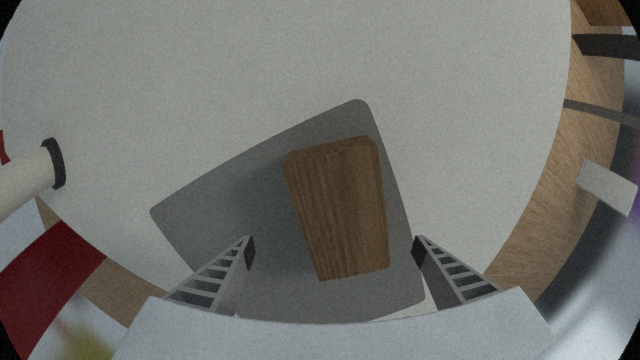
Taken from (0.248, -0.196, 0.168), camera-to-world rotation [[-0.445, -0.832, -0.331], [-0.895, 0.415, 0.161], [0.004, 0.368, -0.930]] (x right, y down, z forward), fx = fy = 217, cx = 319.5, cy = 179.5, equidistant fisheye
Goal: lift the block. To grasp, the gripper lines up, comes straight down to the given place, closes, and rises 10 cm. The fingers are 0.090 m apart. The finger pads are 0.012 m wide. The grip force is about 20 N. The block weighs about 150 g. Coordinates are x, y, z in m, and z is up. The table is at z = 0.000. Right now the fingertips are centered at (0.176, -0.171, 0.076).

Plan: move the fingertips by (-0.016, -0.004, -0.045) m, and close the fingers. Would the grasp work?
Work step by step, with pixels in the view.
Open fingertips: (286, 221) and (401, 220)
Their height above the table: 0.031 m
Way in: clear.
The fingers overlap it by 0.005 m from their tips.
Width at the pads: 0.068 m
Once gripped, the pads press on it about 15° from head-on.
Weight: about 150 g
Center of mass: (342, 213), 0.001 m horizontally from the middle of where it's gripped
The pads can hold that.
Answer: Yes.
